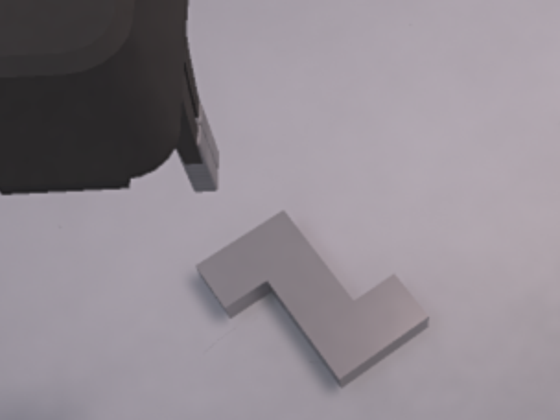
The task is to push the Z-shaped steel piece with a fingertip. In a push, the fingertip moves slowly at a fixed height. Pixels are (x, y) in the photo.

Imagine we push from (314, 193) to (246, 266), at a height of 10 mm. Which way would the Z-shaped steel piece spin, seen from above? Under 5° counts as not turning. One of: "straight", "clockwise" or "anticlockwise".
anticlockwise
